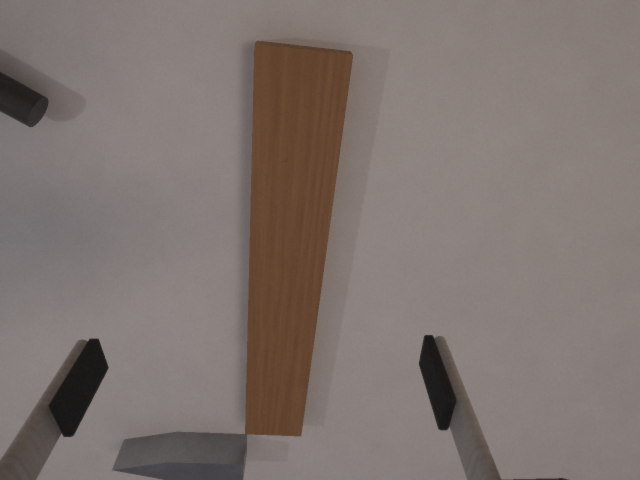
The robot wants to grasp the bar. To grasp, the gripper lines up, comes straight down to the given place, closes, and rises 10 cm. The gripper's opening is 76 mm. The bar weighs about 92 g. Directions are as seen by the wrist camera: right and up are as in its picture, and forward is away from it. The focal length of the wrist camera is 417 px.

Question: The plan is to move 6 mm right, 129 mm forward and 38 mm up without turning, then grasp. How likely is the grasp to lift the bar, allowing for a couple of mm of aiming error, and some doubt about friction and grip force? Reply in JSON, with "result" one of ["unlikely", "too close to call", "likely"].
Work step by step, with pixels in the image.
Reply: Open fingertips: (237, 218) and (375, 218)
Their height above the table: 10 mm
Way in: clear.
The fingers overlap it by 3 mm from their tips.
Width at the pads: 44 mm
Once gripped, the pads press on it about 10° from head-on.
Weight: about 92 g
Center of mass: (284, 289), 51 mm horizontally from the middle of where it's gripped
The pads can hold that.
Answer: {"result": "likely"}

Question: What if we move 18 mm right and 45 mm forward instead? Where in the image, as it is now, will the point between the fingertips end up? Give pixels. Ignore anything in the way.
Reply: (333, 316)

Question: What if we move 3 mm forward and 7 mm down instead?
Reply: (266, 376)
